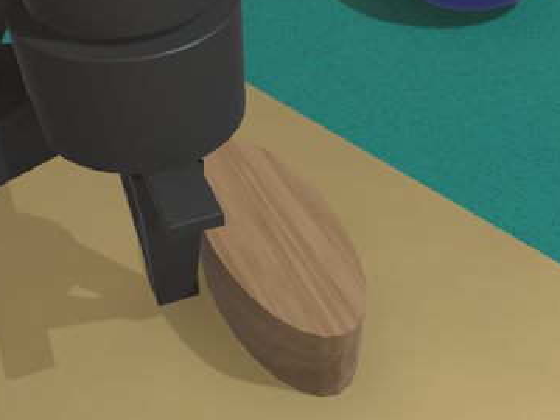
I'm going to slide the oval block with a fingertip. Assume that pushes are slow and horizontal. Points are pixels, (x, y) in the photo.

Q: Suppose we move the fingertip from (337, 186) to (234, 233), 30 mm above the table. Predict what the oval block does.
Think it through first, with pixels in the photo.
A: In the photo, it goes mostly left.
The center of mass is at (273, 260). Projected to the push's height, it's at (273, 248).
The push's line passes above the center of mass.
Pushing left, above the center of mass, turns it counterclockwise.
Answer: It slides, and turns counterclockwise by about 30° (seen from above).
